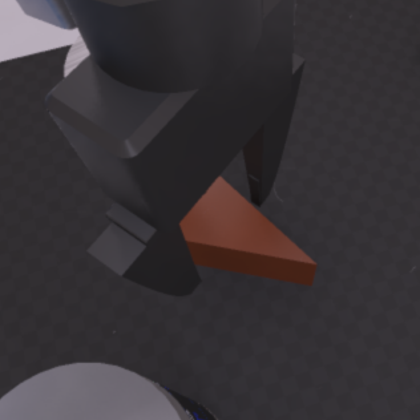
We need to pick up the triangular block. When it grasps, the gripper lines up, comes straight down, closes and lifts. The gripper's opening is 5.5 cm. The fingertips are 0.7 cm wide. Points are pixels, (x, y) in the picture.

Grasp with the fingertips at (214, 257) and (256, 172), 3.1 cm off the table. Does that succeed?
Yes.
